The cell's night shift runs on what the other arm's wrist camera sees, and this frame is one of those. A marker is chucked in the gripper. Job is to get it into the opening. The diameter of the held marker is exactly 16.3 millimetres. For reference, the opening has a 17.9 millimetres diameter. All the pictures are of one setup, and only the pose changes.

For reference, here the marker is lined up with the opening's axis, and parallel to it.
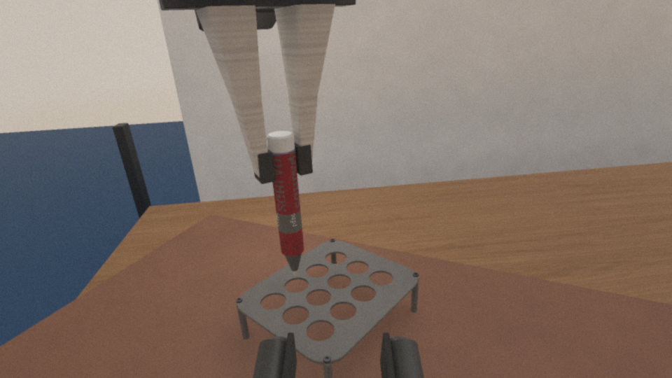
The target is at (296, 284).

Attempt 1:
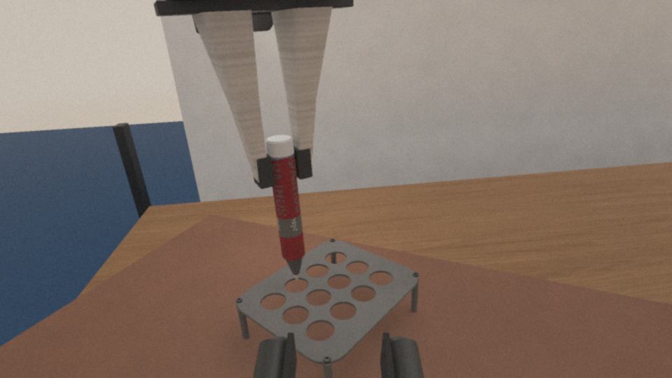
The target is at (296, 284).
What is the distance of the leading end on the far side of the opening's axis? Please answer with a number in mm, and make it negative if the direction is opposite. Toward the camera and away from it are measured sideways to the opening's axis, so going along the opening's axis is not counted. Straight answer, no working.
-2.3

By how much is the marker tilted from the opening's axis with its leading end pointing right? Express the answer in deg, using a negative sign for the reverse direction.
0.9
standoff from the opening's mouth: 6.6 mm

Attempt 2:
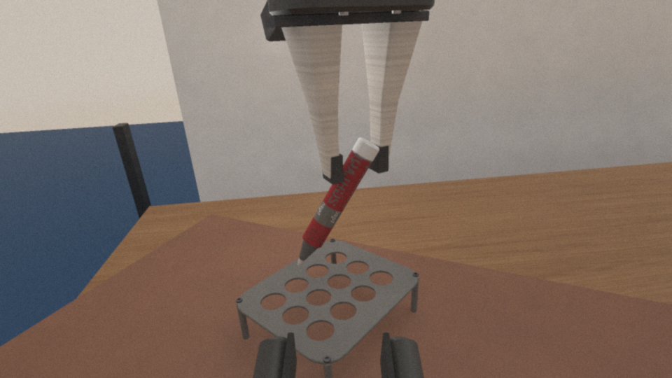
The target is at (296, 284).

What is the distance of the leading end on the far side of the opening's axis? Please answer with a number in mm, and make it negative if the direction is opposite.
10.9

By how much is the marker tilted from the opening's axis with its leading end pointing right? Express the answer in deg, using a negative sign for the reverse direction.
-32.2
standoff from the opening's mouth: 10.2 mm
